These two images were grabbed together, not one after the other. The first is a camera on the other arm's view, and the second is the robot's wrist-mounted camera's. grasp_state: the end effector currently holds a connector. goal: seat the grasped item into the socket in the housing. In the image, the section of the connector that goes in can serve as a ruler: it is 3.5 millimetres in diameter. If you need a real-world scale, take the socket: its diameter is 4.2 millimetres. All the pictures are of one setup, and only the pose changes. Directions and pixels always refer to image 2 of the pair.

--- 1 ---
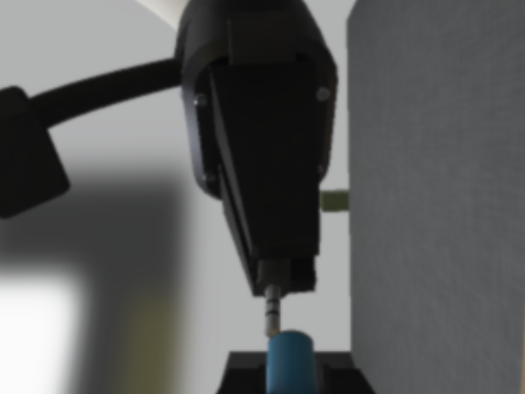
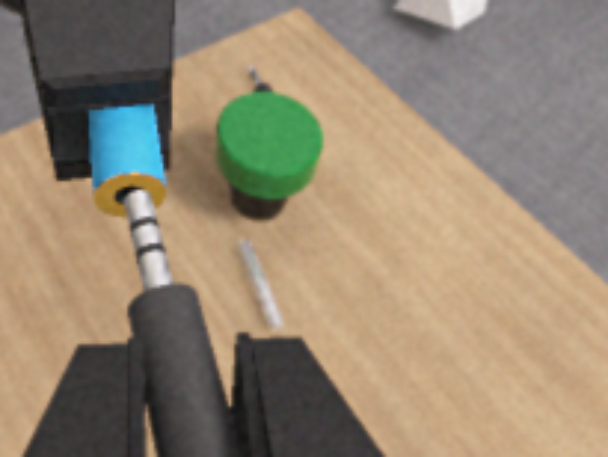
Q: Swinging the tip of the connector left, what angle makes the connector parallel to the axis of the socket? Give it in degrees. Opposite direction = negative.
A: -6

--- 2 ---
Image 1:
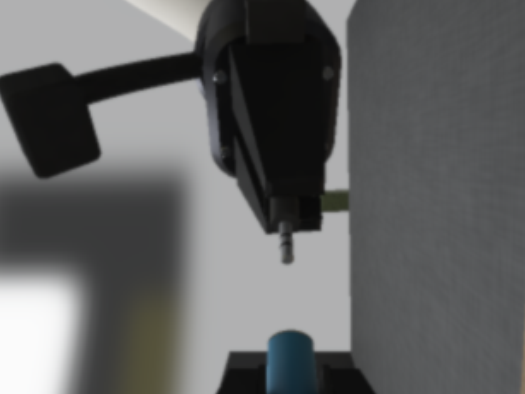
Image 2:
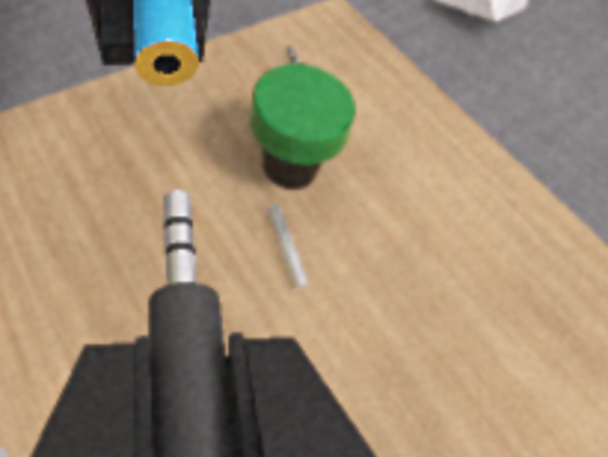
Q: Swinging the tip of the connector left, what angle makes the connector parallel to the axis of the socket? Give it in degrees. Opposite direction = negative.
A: 0

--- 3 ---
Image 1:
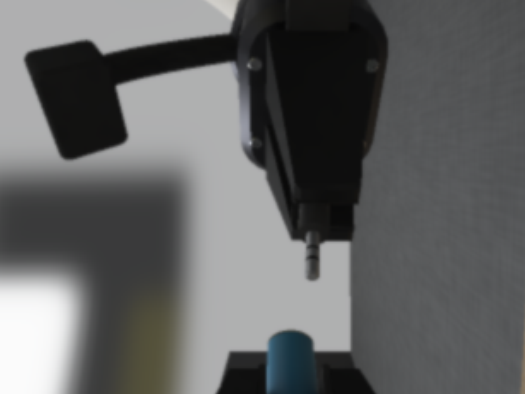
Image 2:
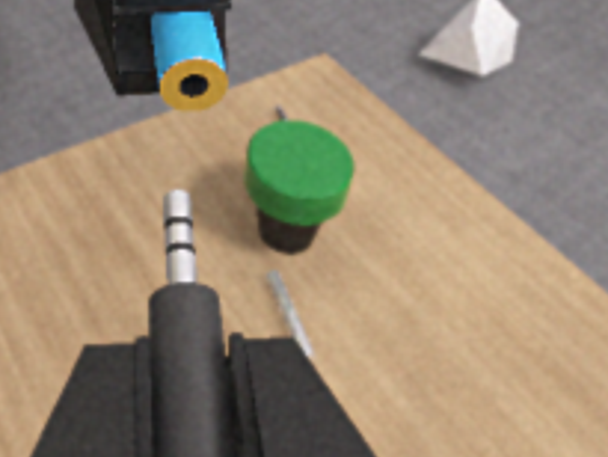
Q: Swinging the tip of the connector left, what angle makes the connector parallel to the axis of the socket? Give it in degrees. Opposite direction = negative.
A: 3

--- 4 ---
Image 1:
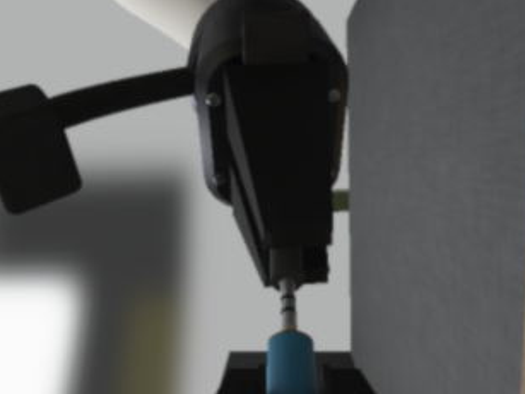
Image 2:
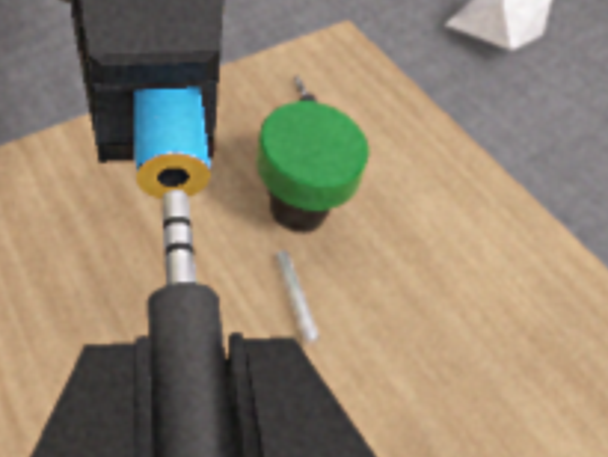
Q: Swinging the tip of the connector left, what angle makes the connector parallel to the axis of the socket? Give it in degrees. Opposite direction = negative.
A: -1
